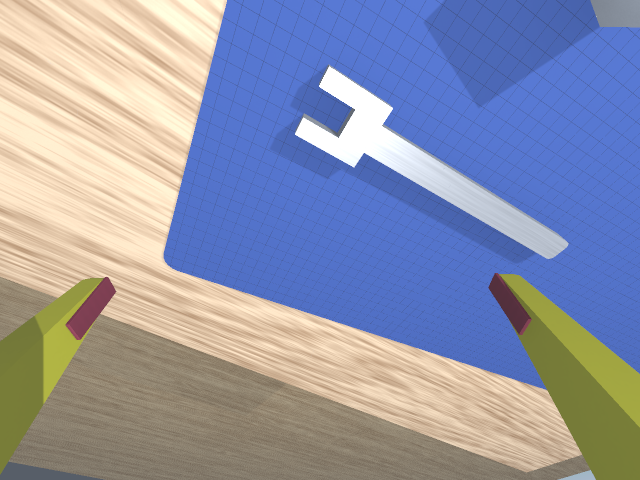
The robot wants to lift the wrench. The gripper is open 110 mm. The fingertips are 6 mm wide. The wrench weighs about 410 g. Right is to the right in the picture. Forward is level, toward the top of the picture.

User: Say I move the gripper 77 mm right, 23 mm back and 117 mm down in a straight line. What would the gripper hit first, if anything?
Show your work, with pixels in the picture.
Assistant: Path of the gripper's tip: [302, 282] to [427, 182]
Height above the table: 131 mm to 15 mm
Nothing is in the way.
Answer: Nothing
